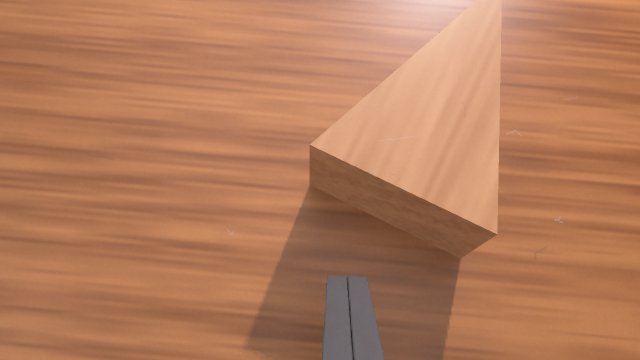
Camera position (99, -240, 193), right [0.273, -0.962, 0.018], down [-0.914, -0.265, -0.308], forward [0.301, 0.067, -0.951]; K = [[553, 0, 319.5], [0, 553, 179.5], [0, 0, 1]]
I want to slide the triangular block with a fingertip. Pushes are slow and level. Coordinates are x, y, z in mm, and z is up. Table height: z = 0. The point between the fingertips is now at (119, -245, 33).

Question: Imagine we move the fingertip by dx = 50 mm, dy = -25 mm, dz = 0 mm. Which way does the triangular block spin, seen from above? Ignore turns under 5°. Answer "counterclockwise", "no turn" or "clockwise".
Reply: counterclockwise

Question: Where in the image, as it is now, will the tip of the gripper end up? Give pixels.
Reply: (464, 160)

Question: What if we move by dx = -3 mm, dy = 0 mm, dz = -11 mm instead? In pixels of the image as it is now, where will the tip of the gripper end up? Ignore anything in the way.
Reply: (341, 307)
